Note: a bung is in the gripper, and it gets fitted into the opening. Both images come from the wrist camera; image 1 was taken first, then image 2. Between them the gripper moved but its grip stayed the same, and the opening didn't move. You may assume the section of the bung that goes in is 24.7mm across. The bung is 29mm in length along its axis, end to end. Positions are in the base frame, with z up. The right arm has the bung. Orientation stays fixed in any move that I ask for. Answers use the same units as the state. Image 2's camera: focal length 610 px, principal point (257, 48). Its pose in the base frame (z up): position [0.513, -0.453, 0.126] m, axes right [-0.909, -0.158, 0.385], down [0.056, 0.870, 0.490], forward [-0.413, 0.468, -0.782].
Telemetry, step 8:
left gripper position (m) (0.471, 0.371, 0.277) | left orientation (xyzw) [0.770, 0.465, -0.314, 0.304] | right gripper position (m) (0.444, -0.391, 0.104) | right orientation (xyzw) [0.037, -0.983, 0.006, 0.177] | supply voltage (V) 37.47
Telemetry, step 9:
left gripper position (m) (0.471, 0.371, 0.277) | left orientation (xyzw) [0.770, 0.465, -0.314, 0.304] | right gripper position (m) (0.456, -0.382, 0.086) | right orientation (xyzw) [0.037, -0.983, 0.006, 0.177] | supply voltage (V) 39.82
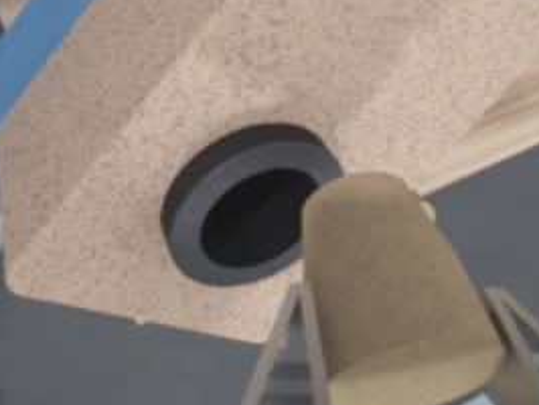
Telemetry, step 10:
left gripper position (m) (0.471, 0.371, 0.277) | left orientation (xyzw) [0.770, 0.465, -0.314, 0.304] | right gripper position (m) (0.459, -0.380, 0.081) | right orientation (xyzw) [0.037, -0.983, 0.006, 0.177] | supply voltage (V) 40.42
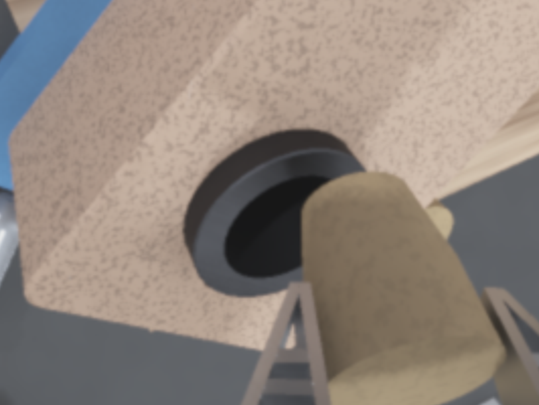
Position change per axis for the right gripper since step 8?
(0.015, 0.011, -0.023)

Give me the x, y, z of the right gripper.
(0.459, -0.380, 0.081)
